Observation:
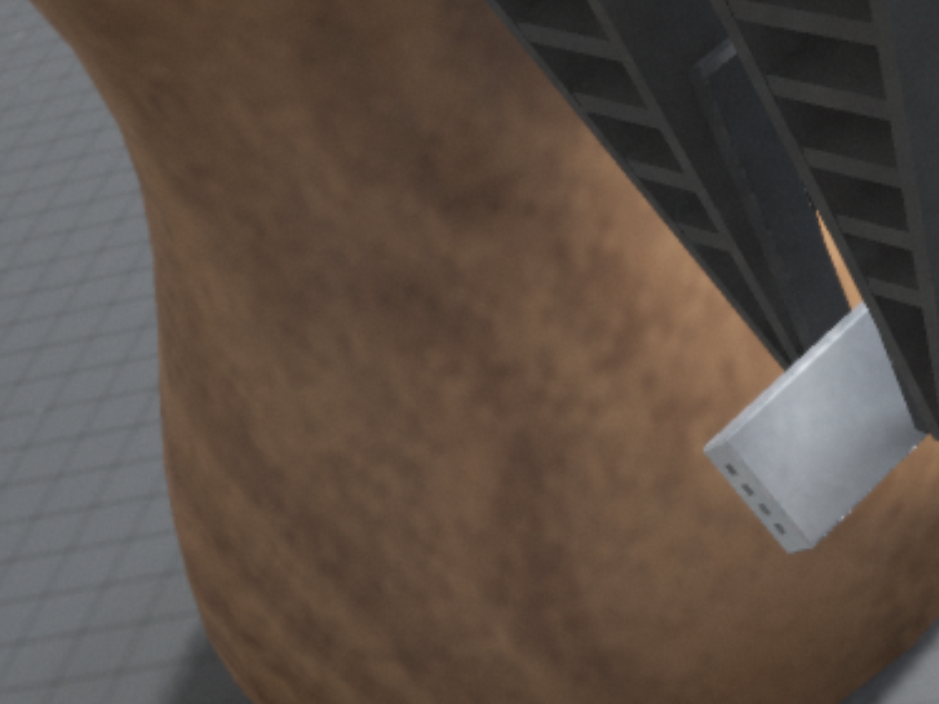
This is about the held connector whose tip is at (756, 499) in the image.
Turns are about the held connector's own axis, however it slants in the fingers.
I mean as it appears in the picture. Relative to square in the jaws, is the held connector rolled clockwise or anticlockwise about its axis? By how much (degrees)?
anticlockwise, 30°
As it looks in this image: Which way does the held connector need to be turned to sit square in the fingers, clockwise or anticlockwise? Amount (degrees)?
clockwise, 30°
